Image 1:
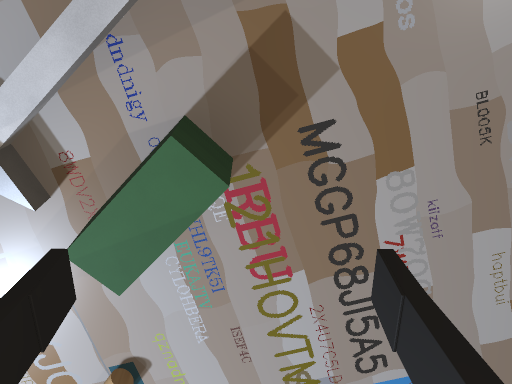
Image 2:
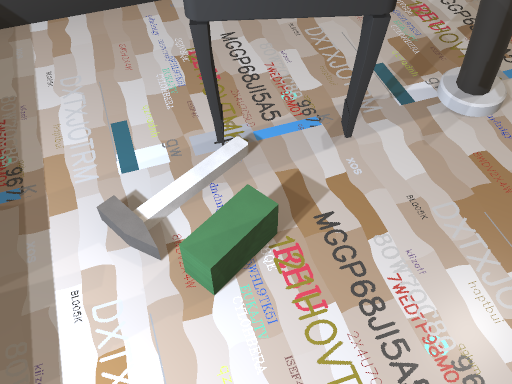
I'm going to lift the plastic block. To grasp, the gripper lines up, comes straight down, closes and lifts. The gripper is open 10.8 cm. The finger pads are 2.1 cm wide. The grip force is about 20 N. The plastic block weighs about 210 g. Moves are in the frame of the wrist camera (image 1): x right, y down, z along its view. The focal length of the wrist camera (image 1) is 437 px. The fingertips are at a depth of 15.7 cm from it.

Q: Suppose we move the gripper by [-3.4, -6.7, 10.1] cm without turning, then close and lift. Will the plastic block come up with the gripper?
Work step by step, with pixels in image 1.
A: Open fingertips: [86, 128] and [270, 129]
Their height above the table: 3.3 cm
Way in: clear.
The fingers overlap it by 2.0 cm from their tips.
They meet a corner or a slope.
That's too steep for friction to hold.
Answer: No
